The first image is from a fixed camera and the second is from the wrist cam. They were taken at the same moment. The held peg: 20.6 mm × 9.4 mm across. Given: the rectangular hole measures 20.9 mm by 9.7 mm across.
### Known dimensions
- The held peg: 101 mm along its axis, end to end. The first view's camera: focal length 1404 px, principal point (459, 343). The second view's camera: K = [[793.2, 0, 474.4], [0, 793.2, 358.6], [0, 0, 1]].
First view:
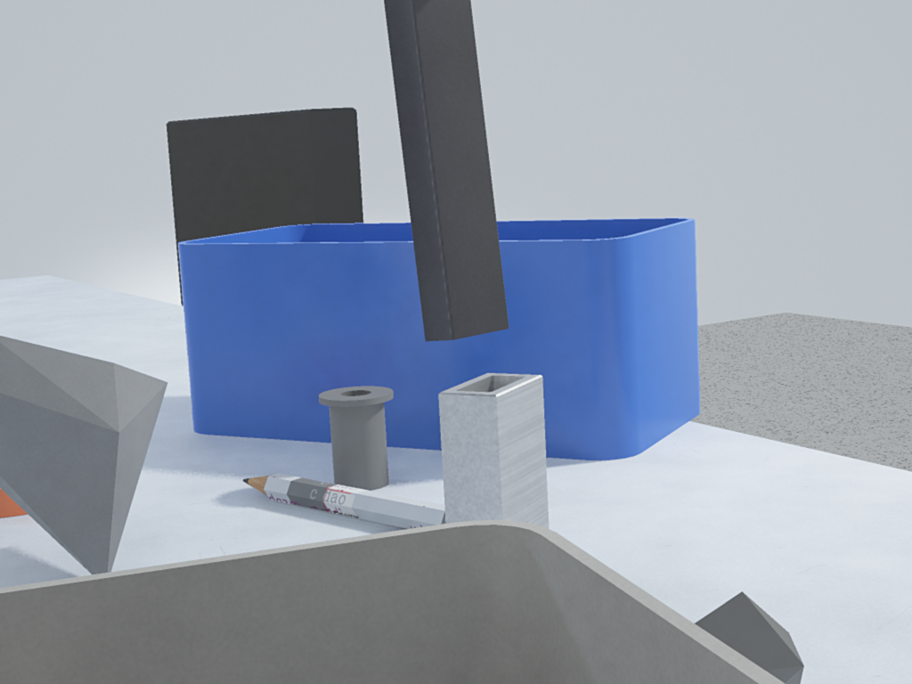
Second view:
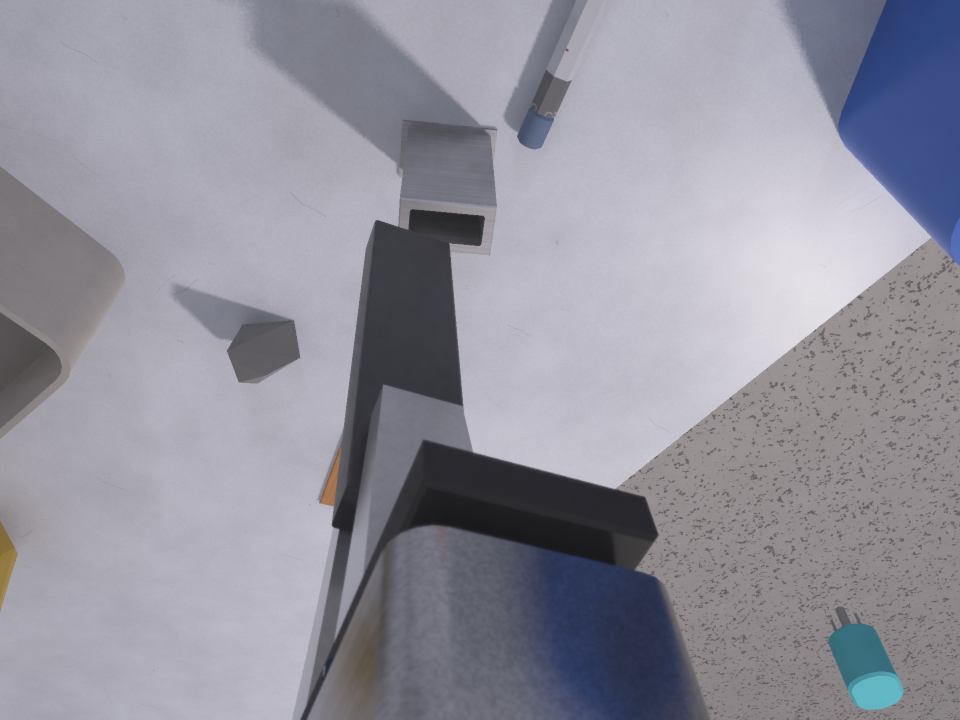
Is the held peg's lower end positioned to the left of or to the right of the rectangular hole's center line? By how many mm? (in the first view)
5 mm left
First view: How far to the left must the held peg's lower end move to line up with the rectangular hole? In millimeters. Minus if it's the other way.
-5
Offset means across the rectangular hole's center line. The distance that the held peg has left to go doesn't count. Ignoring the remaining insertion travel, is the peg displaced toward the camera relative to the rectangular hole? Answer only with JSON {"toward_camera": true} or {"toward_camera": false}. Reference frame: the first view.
{"toward_camera": true}
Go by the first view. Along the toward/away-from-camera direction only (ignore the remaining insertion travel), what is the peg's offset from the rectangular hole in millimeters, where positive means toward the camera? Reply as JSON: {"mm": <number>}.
{"mm": 9}
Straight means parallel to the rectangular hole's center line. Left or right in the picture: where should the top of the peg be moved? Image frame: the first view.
Right
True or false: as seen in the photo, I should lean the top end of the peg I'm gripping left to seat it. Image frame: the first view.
False
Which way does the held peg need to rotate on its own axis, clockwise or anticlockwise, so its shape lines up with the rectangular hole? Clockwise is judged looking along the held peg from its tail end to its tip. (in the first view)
anticlockwise
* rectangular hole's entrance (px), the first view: (491, 383)
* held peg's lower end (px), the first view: (467, 334)
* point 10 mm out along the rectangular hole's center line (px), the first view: (489, 343)
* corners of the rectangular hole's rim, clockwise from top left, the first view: (454, 390), (492, 375), (527, 376), (490, 392)
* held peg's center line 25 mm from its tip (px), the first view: (455, 230)
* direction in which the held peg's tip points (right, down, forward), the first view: [0.12, 0.99, 0.08]
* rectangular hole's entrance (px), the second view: (446, 227)
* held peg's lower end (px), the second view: (407, 247)
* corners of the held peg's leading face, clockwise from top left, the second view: (375, 219), (450, 243), (438, 273), (364, 250)
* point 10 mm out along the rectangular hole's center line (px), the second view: (445, 245)
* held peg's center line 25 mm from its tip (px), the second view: (406, 291)
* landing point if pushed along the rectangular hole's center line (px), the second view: (410, 222)
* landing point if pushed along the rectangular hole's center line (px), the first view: (470, 391)
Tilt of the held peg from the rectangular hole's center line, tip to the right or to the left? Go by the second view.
left
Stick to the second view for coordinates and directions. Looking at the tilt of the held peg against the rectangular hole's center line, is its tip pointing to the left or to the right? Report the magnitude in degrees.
2° left
